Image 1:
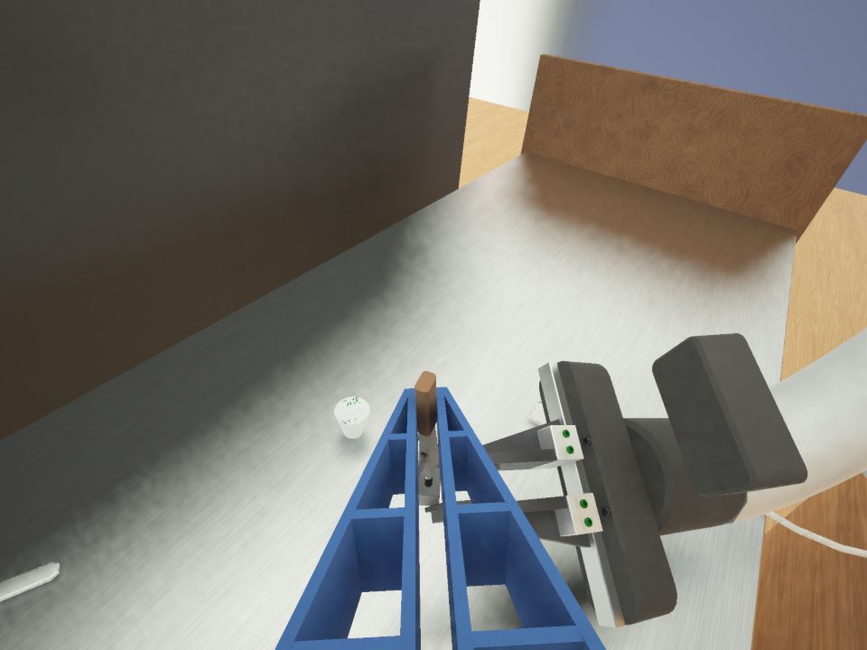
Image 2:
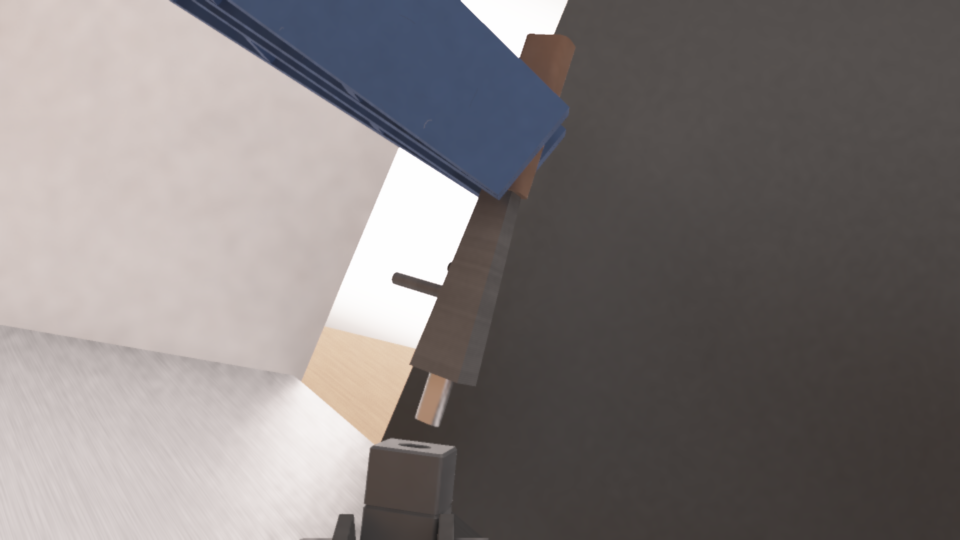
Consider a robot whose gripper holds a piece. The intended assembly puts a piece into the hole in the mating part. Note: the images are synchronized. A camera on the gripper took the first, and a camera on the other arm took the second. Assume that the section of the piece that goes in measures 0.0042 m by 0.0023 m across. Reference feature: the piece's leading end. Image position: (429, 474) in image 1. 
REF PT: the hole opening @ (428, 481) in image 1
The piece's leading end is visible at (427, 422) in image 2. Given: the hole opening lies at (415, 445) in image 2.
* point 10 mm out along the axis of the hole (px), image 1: (428, 475)
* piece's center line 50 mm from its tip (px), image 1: (426, 403)
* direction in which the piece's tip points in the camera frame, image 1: [0.01, 0.70, 0.72]
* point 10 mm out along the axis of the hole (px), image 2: (421, 378)
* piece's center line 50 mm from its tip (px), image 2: (528, 111)
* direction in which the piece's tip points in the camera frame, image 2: [-0.31, 0.95, -0.08]
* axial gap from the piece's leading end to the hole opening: 3.7 mm
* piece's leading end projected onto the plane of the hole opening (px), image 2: (424, 447)
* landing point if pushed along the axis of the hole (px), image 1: (429, 477)
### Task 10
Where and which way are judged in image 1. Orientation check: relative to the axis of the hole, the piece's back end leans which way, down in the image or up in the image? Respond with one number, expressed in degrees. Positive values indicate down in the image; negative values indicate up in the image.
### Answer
-13
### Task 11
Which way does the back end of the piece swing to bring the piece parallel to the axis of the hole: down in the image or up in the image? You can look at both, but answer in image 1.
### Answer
down
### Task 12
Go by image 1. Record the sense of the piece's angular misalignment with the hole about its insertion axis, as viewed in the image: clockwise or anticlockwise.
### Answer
clockwise
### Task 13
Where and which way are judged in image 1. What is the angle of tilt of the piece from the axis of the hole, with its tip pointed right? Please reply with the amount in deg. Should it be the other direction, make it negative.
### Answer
0
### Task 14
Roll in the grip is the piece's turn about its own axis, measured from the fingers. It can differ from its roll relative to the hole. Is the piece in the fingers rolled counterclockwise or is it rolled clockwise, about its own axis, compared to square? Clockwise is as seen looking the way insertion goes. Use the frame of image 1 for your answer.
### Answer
clockwise
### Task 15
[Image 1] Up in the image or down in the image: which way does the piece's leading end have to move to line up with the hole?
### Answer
down
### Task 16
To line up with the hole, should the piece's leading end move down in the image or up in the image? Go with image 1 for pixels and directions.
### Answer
down
